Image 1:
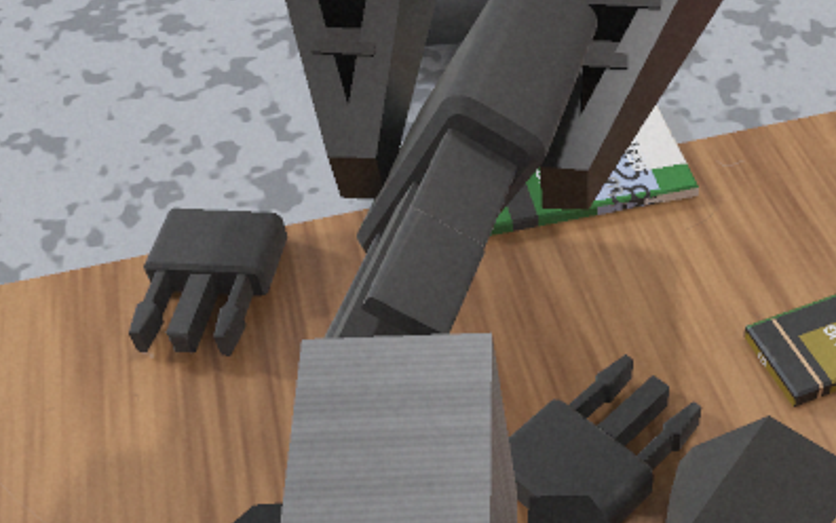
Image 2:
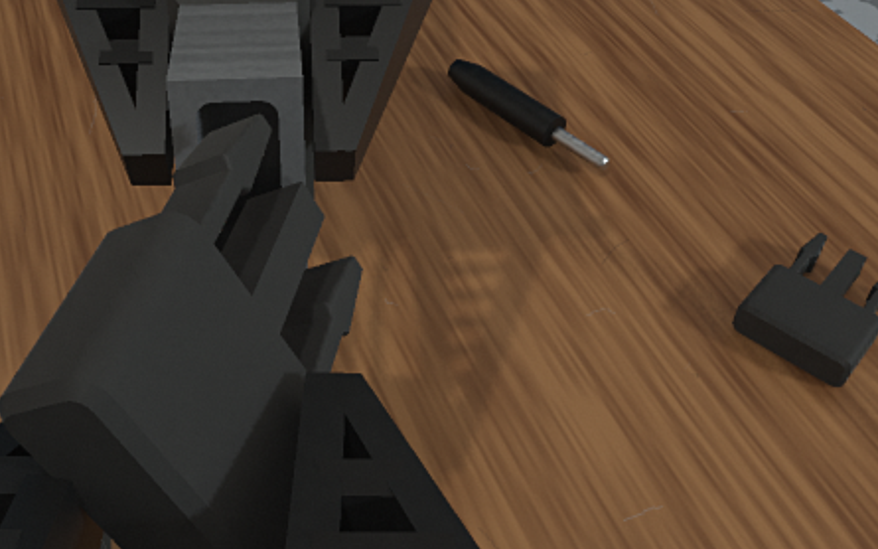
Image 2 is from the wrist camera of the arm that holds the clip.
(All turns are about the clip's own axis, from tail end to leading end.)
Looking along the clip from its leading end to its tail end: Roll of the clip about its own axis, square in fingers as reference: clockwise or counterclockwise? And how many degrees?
clockwise, 28.7°
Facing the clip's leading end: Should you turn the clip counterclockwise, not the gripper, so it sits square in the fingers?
yes
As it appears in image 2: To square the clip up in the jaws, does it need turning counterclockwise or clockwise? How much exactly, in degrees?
clockwise, 28.7°
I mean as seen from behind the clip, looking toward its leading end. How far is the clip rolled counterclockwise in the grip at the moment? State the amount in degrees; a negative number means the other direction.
28.7
